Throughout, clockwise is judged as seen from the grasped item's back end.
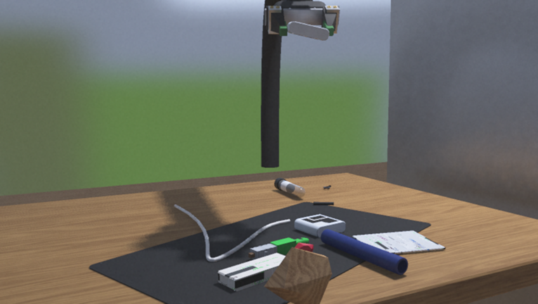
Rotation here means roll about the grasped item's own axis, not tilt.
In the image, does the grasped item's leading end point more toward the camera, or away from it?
toward

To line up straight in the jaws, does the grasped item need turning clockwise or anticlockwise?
clockwise
